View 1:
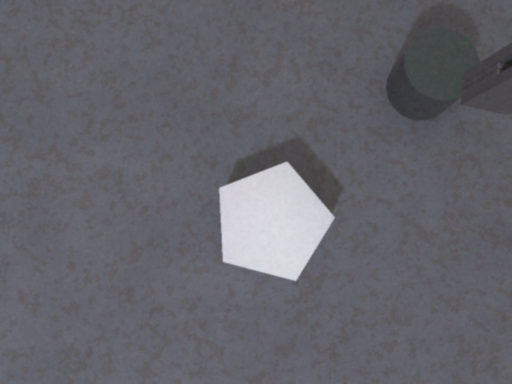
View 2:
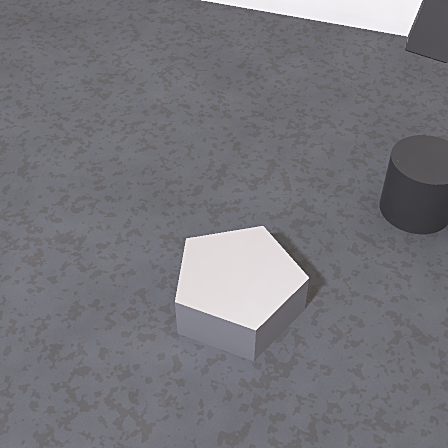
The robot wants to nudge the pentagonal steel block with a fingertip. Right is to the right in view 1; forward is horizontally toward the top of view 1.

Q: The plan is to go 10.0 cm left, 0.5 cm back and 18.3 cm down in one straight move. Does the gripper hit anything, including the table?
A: Yes
